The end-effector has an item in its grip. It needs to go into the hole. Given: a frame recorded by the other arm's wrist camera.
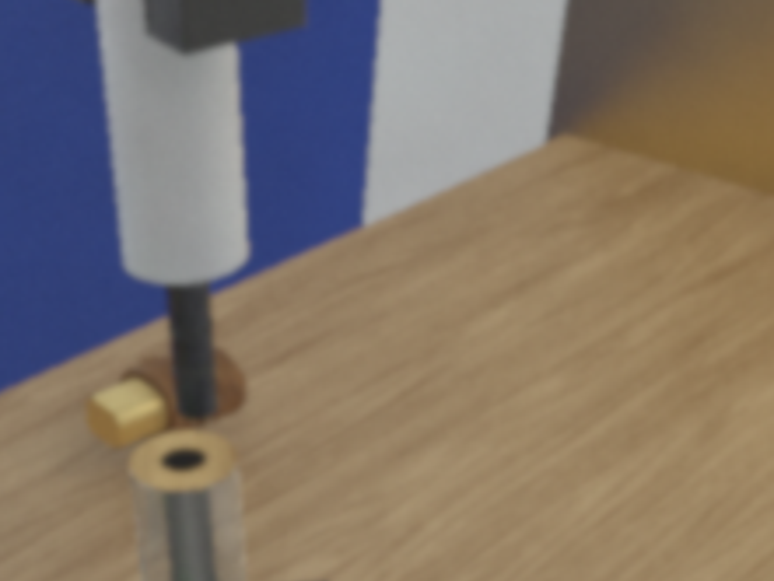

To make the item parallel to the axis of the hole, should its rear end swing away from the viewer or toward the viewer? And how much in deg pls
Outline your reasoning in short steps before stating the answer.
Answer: Tip at (197, 414)
20 mm back along its center line: (179, 182)
If it were straight, that would be at (179, 182)
The difference has a component of 0.0 px away from the viewer
At about 5.11 px/mm, that's 0.0 / 5.11 = 0.0 mm
Its rear end leans asin(0.0 / 20) = 0° that way
=> 0 degrees

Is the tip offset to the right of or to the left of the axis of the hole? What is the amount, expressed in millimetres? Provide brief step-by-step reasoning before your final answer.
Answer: Tip at (197, 414), hole at (183, 460)
Gap along the axis ≈ 3.5 mm
Pushed straight in, it lands at (200, 451)
Its miss has a component of 17.5 px to the right
Scale that way ≈ 12.22 px/mm
Offset = 17.5 / 12.22 = 1.4 mm
=> 1.4 mm right

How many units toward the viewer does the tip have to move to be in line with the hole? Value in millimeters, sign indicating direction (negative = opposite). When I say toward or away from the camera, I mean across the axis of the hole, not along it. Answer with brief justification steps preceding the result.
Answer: Tip at (197, 414), hole at (183, 460)
Gap along the axis ≈ 3.5 mm
Pushed straight in, it lands at (200, 451)
Its miss has a component of 7.5 px away from the viewer
Scale that way ≈ 6.47 px/mm
Offset = 7.5 / 6.47 = 1.2 mm
=> 1.2
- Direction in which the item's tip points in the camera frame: [0.10, 0.84, 0.53]
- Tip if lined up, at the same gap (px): (180, 423)
